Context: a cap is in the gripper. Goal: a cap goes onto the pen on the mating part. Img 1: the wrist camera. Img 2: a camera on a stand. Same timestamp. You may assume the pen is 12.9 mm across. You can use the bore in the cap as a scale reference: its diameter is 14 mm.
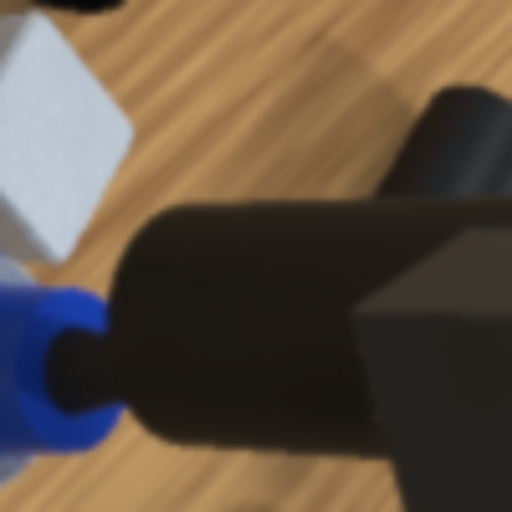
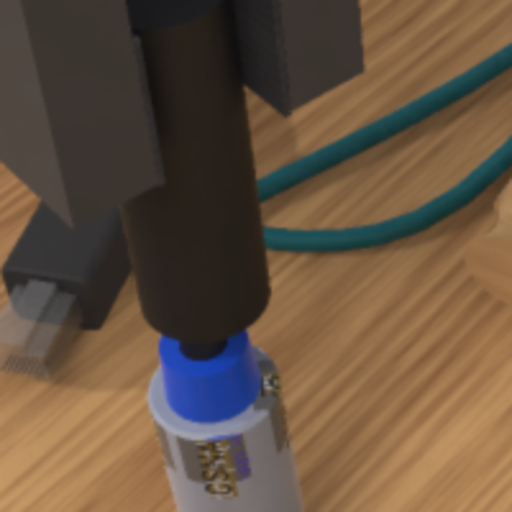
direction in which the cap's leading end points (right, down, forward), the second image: [-0.04, 0.71, 0.70]
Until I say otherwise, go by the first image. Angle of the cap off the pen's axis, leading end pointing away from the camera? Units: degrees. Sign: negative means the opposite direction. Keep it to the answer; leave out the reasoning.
2.2
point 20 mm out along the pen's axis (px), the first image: [374, 371]
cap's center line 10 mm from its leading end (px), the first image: [302, 327]
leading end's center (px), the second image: [205, 297]
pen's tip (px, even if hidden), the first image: [139, 371]
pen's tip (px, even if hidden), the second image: [196, 312]
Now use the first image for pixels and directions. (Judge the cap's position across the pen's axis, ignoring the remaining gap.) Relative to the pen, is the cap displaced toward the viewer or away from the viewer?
Toward the viewer
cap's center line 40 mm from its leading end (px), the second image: [163, 47]
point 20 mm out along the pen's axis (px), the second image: [171, 203]
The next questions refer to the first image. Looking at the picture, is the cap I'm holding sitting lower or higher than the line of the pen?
higher
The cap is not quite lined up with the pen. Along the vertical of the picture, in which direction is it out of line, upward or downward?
Upward
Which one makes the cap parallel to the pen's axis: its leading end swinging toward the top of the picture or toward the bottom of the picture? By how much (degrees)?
down, 1.6°
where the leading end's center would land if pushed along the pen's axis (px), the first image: [124, 325]
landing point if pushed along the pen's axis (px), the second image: [212, 326]
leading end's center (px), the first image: [188, 324]
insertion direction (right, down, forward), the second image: [-0.01, 0.68, 0.73]
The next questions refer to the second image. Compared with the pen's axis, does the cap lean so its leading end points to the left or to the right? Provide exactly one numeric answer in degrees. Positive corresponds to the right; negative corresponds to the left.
-2.1
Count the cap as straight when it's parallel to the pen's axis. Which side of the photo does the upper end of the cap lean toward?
The right.
